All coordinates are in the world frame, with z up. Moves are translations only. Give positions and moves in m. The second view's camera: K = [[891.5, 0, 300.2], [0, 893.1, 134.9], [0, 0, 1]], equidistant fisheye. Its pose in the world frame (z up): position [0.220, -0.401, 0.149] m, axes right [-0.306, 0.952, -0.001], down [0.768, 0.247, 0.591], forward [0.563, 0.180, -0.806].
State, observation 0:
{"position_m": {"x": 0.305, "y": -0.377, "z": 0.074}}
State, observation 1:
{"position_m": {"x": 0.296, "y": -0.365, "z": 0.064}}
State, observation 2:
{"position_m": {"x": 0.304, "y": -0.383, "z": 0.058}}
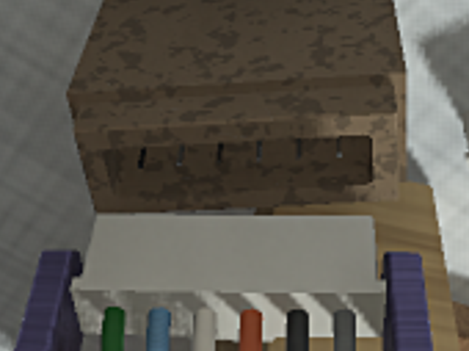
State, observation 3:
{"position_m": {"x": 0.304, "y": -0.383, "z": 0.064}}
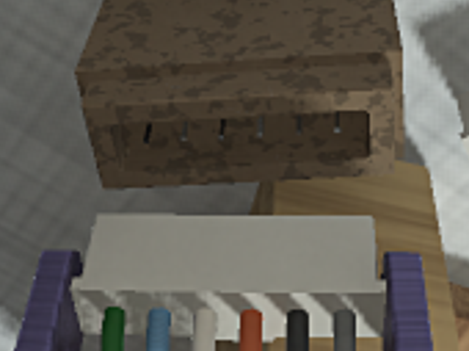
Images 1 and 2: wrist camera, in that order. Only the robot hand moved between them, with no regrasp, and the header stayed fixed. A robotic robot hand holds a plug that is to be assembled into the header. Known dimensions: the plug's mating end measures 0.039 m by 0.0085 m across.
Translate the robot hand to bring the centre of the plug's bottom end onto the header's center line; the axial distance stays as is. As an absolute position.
{"x": 0.300, "y": -0.384, "z": 0.064}

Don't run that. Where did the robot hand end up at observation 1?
{"x": 0.296, "y": -0.365, "z": 0.064}

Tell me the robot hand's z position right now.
0.064 m

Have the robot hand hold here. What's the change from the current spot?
{"x": 0.000, "y": 0.000, "z": 0.000}
